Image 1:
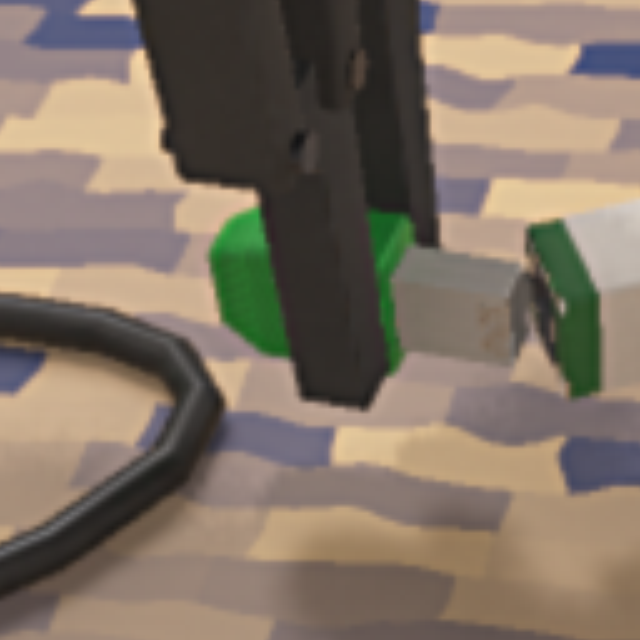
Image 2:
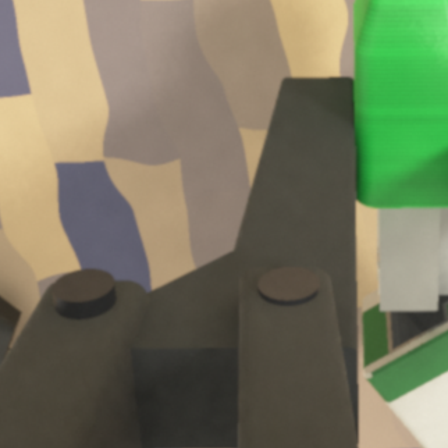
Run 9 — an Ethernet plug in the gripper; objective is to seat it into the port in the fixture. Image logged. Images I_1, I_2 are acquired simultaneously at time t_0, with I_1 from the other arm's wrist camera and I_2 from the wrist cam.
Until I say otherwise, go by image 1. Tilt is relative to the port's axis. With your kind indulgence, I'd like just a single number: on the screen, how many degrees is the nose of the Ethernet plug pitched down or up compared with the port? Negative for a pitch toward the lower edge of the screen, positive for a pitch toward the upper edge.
-21°
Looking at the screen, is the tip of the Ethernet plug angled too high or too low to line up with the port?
Too low
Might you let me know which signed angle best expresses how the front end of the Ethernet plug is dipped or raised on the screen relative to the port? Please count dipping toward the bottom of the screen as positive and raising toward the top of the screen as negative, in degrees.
+21°
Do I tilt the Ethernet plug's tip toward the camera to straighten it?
No.
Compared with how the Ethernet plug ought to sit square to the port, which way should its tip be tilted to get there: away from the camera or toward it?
Away from the camera
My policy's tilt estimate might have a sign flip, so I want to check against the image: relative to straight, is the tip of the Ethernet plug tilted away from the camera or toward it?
The tip is tilted toward the camera.
